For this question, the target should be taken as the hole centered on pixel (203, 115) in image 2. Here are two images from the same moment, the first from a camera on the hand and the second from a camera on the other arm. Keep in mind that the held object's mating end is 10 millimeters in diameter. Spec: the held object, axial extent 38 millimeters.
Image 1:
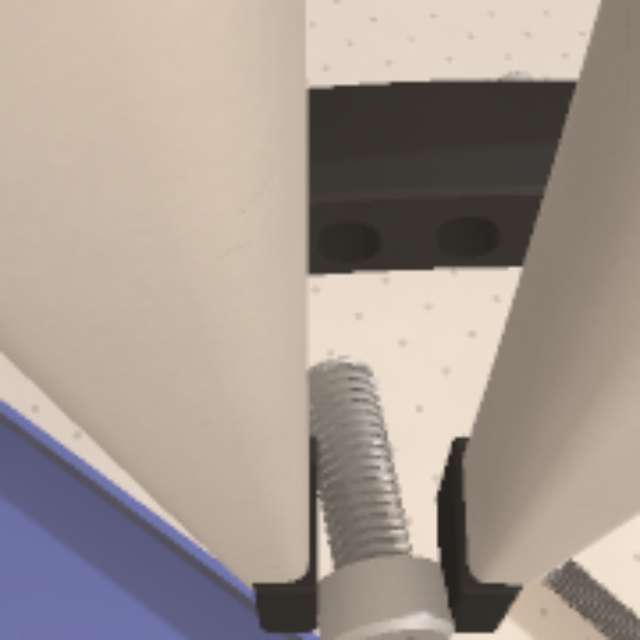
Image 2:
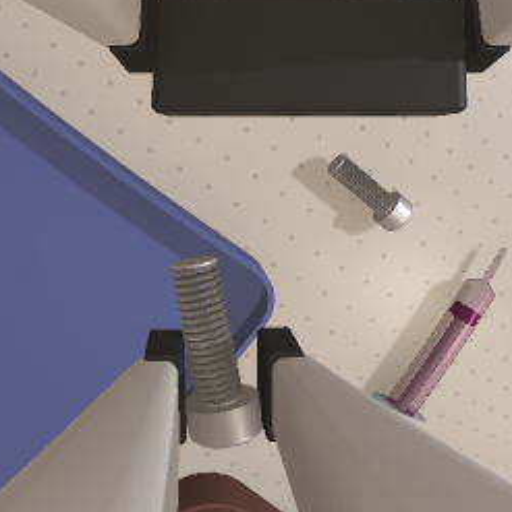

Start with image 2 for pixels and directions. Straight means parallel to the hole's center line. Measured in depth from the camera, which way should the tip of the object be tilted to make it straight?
Toward the camera
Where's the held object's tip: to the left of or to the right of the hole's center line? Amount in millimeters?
2.3 mm left
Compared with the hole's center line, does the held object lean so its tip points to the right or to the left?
left
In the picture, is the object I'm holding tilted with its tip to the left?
Yes
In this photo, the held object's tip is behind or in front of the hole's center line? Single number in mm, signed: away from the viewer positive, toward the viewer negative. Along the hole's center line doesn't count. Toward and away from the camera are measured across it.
-8.3
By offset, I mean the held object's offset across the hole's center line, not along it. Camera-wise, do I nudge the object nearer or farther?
farther
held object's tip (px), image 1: (335,378)
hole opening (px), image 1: (348,242)
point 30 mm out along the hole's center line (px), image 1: (351,415)
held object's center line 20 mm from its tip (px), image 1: (363,514)
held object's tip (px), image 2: (193,261)
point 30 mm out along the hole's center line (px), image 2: (204,258)
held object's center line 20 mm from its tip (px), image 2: (211,356)
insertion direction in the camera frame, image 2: [0.00, -1.00, 0.06]
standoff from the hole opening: 28.8 mm
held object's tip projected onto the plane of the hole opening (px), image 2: (192,113)
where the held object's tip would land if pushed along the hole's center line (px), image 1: (334,208)
